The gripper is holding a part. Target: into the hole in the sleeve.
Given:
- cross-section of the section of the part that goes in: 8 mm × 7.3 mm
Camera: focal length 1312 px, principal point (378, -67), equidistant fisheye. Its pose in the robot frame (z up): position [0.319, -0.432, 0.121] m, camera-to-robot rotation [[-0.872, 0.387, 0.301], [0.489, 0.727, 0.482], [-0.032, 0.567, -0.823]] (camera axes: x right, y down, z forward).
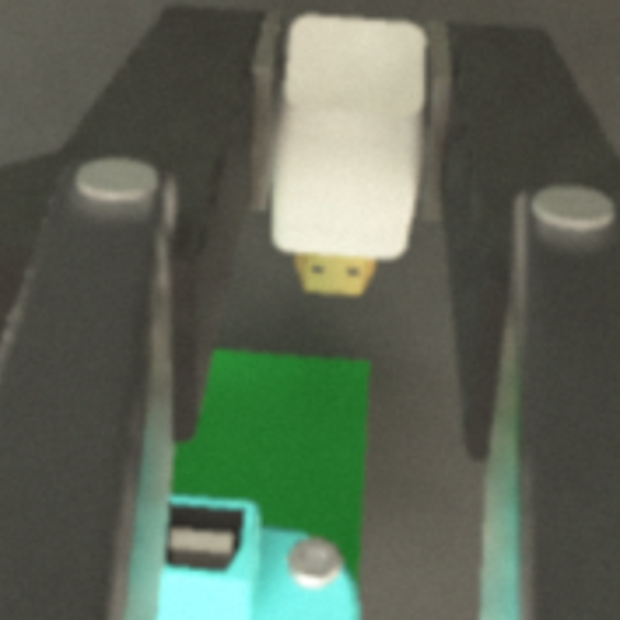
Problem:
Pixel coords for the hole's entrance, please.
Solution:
(200, 537)
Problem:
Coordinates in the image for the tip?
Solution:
(334, 261)
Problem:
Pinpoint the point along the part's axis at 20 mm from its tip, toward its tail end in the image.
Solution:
(344, 169)
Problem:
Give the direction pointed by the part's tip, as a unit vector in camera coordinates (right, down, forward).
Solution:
[-0.07, 0.63, 0.77]
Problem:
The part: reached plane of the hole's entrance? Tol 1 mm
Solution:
No
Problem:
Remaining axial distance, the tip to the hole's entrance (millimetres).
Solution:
20.7 mm
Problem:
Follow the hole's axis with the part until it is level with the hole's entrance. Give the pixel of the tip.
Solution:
(328, 377)
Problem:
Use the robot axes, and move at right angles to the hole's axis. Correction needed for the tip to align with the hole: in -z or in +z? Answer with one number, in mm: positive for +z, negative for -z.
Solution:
22.7
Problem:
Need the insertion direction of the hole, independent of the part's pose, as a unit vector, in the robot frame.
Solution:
[0.54, 0.84, 0.00]
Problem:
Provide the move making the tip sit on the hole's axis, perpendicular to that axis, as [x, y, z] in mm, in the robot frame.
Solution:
[10.2, -6.6, 22.7]
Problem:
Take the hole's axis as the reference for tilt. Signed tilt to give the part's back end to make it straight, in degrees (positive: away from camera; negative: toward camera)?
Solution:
+16°
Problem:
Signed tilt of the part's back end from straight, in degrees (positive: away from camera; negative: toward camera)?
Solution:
-16°
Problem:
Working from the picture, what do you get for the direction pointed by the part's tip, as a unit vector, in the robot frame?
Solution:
[0.54, 0.80, -0.27]
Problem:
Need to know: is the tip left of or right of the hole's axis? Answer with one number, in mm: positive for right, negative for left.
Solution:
14.2
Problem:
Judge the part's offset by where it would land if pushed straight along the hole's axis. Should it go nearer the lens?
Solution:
Yes
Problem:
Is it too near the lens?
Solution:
No
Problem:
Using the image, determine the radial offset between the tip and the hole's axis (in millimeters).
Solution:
25.8
